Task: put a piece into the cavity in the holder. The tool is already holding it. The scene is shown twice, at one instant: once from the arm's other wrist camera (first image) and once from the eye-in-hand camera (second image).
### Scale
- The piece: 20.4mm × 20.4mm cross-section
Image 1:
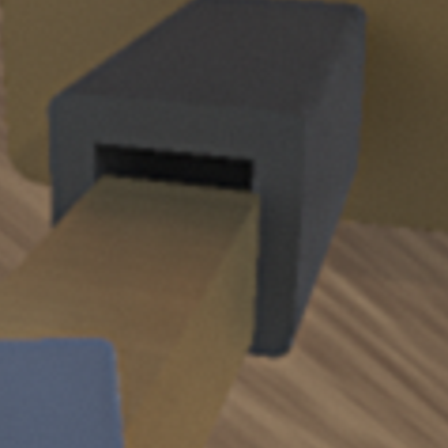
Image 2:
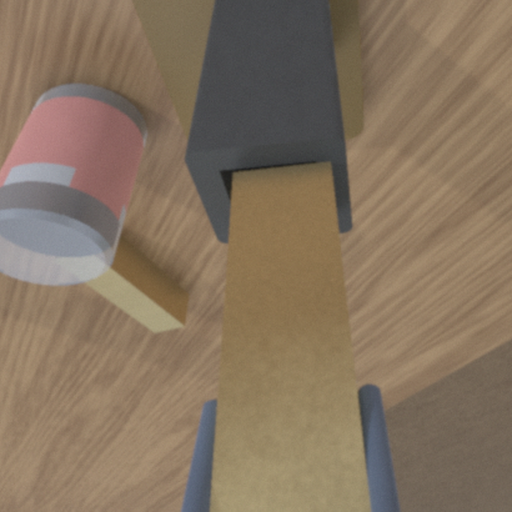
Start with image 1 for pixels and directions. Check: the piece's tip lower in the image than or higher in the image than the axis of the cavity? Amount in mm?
3.1 mm lower
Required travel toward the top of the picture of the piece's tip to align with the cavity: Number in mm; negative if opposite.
3.1
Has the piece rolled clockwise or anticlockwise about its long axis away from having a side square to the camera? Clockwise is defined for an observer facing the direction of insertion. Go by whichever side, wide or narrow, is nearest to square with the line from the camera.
Anticlockwise
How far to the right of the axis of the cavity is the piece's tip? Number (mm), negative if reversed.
1.8
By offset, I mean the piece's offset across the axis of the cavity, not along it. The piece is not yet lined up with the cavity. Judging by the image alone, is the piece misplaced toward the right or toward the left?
Toward the right
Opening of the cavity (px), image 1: (171, 228)
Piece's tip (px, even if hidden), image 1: (180, 257)
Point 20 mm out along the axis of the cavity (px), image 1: (121, 295)
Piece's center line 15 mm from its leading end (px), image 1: (144, 311)
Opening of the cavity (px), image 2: (275, 196)
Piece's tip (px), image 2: (288, 195)
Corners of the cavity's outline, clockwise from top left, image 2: (219, 170), (317, 160), (325, 219), (239, 227)
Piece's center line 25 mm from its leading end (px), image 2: (291, 300)
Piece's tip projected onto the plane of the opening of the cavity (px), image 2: (288, 190)
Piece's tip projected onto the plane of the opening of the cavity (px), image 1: (183, 252)
